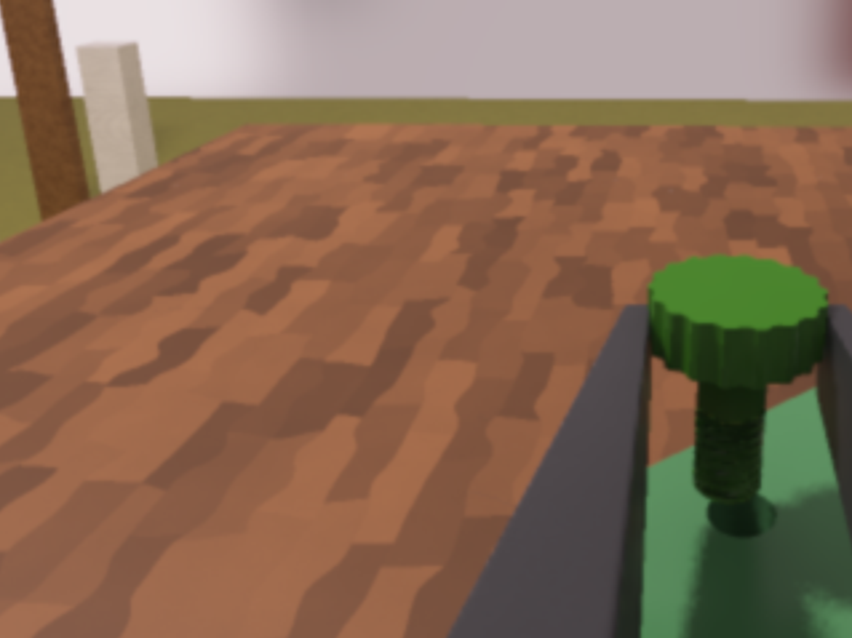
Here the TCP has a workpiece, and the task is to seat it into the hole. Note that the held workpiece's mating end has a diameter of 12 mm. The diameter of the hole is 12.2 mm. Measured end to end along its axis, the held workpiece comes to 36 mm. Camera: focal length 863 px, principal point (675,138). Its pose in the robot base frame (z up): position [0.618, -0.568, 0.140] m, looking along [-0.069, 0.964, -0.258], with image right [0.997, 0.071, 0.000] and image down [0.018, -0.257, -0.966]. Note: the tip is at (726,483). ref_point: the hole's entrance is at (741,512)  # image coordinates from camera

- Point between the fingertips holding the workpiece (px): (734,348)
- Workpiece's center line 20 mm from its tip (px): (732,377)
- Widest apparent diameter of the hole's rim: 71 px
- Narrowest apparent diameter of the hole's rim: 47 px
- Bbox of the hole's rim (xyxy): [706, 490, 776, 537]
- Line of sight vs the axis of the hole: 52 degrees
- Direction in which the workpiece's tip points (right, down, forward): [-0.04, 0.97, 0.25]
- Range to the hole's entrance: 16.3 cm
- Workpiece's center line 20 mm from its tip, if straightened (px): (728,377)
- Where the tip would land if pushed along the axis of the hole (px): (725,516)

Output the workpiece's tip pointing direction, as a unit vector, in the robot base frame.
[-0.04, -0.01, -1.00]

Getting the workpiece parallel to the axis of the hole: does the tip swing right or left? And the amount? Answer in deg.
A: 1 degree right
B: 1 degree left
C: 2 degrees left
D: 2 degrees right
D

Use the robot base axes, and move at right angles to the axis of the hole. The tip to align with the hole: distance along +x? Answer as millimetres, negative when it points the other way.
2.7

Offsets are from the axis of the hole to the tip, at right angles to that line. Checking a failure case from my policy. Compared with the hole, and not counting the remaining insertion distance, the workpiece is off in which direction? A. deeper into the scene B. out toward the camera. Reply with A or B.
B

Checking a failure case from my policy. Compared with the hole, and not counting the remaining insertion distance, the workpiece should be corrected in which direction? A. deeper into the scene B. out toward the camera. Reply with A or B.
A

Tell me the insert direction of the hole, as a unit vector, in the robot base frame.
[0.00, 0.00, -1.00]

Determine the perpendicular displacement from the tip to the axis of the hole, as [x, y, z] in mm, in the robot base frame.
[2.7, 1.0, 0.0]
